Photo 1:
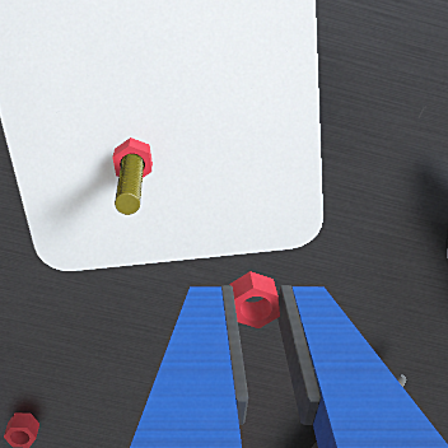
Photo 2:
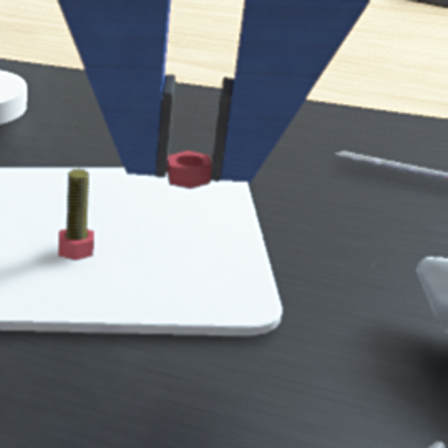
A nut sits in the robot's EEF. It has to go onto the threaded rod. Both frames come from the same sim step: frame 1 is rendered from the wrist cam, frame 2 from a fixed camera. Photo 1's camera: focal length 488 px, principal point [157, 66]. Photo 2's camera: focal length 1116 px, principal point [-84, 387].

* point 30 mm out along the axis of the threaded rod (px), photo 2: [82, 58]

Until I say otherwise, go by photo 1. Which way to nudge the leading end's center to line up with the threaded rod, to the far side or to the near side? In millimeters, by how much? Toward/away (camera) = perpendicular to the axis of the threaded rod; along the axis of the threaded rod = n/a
near side, 19.0 mm

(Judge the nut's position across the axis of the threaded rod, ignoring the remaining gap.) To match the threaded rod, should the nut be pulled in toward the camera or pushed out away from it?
Pulled in
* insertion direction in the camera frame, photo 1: [0.02, -0.32, 0.95]

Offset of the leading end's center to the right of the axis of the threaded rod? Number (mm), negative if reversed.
26.8

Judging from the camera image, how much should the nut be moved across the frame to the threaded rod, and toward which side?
26.8 mm toward the left
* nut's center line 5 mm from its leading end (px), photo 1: [256, 308]
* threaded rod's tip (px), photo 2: [78, 173]
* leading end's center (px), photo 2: [188, 180]
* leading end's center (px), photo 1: [252, 290]
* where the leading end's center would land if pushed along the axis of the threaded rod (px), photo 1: [247, 266]

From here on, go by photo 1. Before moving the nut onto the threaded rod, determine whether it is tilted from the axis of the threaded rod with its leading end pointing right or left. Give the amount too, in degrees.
right, 1 degree
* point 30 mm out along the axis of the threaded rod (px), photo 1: [113, 309]
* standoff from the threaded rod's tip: 7.4 mm
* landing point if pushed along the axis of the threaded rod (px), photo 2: [185, 209]
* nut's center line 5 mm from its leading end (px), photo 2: [189, 160]
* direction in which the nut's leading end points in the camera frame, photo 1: [0.03, -0.32, 0.95]
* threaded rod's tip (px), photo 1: [127, 204]

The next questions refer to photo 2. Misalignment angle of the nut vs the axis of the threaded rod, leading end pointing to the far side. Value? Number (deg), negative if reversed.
0
